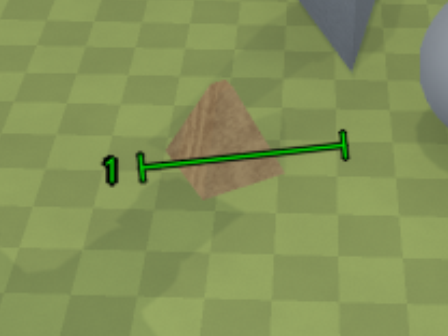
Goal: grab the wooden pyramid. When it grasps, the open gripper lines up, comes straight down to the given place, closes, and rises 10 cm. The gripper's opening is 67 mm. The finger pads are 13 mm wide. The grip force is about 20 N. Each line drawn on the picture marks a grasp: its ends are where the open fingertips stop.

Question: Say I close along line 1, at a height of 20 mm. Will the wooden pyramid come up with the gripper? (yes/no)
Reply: no
